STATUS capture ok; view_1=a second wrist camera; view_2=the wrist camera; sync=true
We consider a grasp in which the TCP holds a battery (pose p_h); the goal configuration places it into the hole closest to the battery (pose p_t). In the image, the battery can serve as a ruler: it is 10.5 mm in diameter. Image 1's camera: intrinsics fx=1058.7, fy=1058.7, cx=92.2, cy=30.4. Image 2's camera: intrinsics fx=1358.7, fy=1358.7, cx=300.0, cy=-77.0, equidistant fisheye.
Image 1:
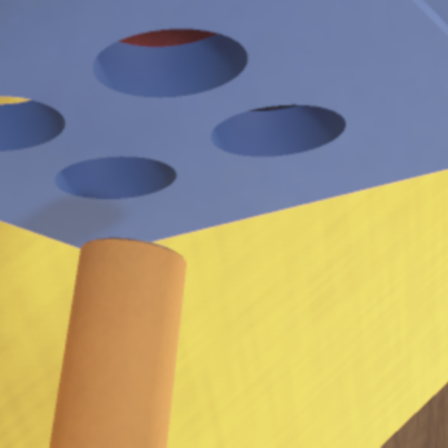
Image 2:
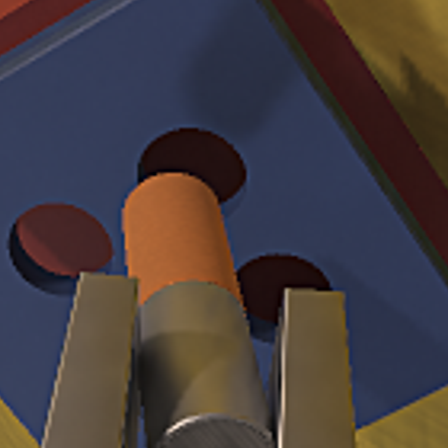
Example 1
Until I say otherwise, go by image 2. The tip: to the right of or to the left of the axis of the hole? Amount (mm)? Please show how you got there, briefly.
Tip at (171, 214), hole at (191, 178)
Gap along the axis ≈ 8.0 mm
Pushed straight in, it lands at (179, 182)
Its miss has a component of 11.5 px to the left
Scale that way ≈ 8.89 px/mm
Offset = 11.5 / 8.89 = 1.3 mm
Answer: 1.3 mm left
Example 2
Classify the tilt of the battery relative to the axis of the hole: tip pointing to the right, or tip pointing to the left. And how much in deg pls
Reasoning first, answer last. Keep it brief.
Tip at (171, 214)
30 mm back along its center line: (198, 370)
If it were straight, that would be at (135, 368)
The difference has a component of 62.0 px to the right
At about 11.42 px/mm, that's 62.0 / 11.42 = 5.4 mm
Its tail end leans asin(5.4 / 30) = 10° that way, so its tip points to the left
Answer: 10° left
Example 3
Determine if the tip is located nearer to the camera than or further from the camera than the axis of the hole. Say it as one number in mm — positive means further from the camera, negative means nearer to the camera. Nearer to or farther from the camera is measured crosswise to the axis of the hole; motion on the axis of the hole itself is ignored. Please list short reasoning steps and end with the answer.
Image 2: tip at (171, 214), hole at (191, 178)
Image 1: tip at (133, 253), hole at (115, 178)
Let g be the gap along the axis, d the offset away from image 2's camera, and s the offset to the right in image 2
s ≈ -1.3 mm
In image 2 it looks 4.3 mm out along the axis: 0.44 g + 0.9 d + 0.01 s = 4.3
In image 1 it looks 7.3 mm out along the axis: 0.94 g - 0.34 d - 0.06 s = 7.3
Solving: g = 8.0 mm, d = 0.9 mm
Answer: 0.9
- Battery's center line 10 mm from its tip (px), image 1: (120, 357)
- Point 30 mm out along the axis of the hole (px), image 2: (161, 317)
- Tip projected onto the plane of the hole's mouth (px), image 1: (129, 176)
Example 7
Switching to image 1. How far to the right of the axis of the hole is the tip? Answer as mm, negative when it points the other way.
1.4
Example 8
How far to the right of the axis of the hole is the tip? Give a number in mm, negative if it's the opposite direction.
1.4
